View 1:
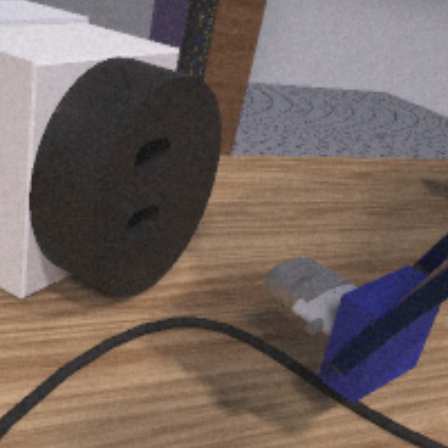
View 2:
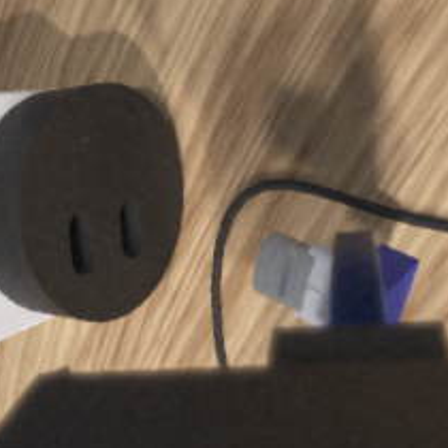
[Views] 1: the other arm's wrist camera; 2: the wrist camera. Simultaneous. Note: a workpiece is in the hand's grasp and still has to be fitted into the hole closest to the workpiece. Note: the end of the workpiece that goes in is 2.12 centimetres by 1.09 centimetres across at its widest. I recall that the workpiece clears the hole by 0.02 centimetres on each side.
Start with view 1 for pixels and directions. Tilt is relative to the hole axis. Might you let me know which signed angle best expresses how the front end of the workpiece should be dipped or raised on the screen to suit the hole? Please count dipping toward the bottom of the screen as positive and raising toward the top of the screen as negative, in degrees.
+7.4°
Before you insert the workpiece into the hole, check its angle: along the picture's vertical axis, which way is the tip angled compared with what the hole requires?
Up
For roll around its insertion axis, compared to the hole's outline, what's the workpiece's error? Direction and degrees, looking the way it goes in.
Counterclockwise 6.3°
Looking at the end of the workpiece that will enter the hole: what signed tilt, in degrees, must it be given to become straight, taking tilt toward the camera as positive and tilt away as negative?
16.5°
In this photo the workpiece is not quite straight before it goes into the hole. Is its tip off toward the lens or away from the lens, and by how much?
Away from the lens, 16.5°
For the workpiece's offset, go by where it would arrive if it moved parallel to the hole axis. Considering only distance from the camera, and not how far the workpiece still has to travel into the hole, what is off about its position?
It is too close to the camera
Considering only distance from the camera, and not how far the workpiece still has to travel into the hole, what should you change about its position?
Move it farther from the camera
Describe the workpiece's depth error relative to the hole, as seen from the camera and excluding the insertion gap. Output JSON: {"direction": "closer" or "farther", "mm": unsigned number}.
{"direction": "closer", "mm": 7.7}
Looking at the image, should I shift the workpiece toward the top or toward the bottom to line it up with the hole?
Shift it toward the bottom of the image.
